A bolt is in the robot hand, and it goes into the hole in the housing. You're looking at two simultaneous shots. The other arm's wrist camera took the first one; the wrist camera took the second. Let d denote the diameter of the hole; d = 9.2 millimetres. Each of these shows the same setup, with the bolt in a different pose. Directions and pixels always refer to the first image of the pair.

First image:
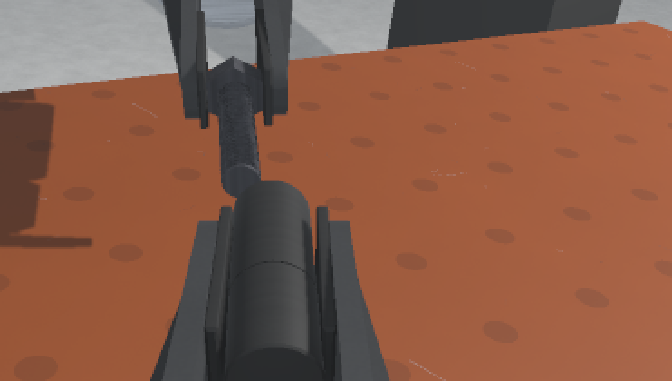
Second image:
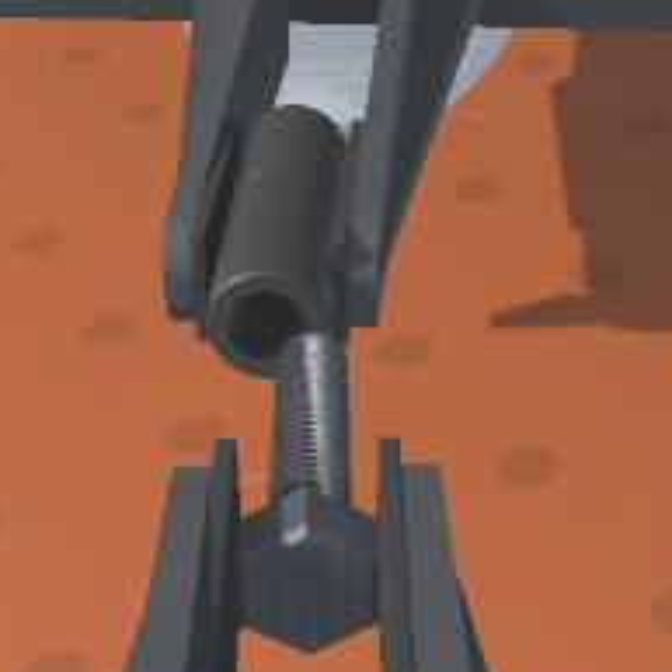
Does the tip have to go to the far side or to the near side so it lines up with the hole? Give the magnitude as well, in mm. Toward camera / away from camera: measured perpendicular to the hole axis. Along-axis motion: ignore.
Far side, 1 mm
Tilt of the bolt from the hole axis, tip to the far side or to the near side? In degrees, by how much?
Far side, 4°
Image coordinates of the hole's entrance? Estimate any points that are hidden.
(271, 212)
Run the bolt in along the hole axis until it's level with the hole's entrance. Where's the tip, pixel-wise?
(240, 207)
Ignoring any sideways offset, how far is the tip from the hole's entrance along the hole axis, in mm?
9 mm

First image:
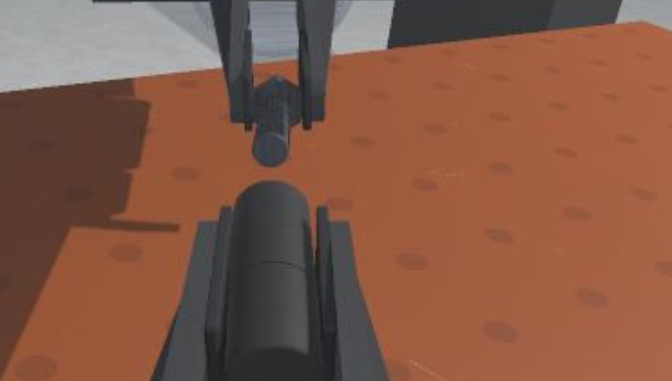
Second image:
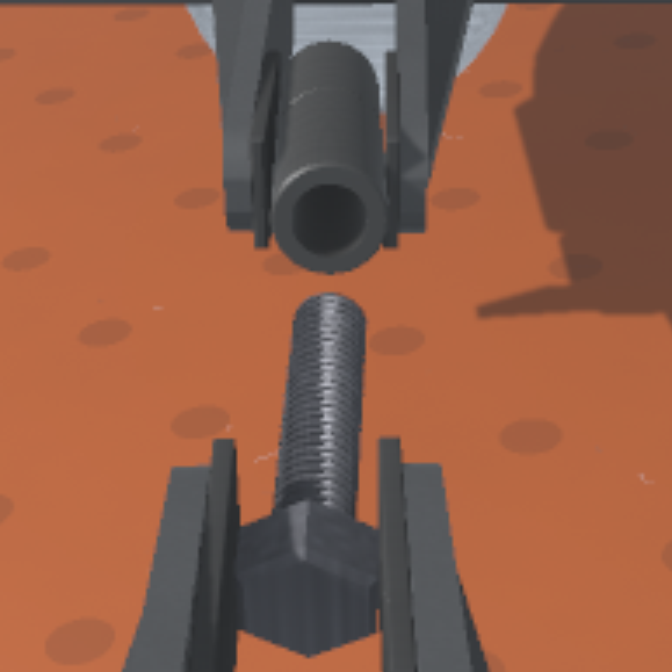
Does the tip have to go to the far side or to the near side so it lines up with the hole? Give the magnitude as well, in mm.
0 mm
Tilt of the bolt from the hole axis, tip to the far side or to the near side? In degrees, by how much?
Near side, 10°
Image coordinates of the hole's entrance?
(271, 212)
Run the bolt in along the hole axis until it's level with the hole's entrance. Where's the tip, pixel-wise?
(271, 214)
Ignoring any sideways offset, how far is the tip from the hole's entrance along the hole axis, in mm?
25 mm
